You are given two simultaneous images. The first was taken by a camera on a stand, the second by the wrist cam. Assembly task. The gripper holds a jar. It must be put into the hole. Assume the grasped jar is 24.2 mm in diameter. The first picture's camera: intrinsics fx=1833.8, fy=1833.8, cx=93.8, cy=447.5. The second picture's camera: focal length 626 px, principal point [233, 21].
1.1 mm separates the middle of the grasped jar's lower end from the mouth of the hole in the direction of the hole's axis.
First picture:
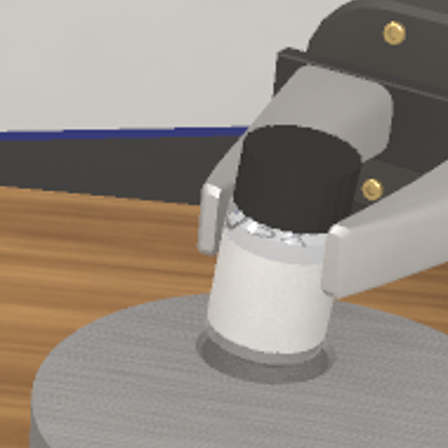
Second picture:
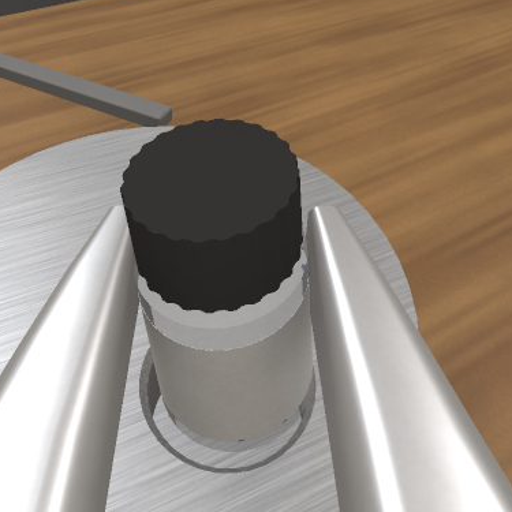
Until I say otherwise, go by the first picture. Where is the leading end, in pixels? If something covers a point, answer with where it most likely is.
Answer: [262, 341]
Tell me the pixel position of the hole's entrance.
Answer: [265, 350]
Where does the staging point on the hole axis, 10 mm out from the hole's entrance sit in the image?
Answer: [270, 306]
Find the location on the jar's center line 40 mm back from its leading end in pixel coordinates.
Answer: [300, 163]
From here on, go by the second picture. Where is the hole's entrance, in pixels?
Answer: [227, 376]
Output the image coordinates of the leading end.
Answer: [237, 377]
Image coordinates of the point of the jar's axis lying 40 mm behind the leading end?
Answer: [212, 188]
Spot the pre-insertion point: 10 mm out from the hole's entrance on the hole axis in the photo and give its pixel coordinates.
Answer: [228, 336]
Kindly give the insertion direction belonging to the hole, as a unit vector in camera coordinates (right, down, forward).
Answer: [-0.01, 0.89, 0.46]
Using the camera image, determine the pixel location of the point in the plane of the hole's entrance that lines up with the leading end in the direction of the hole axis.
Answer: [237, 382]
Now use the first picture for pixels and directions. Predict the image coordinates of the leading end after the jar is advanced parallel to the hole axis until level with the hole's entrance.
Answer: [261, 346]
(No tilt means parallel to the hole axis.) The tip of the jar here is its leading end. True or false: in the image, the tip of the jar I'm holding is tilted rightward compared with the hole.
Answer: False
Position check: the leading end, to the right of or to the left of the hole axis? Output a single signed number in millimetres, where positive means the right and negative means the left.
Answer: -0.9
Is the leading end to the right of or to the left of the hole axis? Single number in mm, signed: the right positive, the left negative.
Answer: -0.9
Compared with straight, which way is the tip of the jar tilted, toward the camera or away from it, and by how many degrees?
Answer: Away from the camera, 2.4°
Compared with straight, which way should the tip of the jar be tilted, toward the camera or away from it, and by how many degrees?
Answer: Toward the camera, 2.4°
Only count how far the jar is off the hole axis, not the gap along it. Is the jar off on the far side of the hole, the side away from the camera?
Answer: Yes
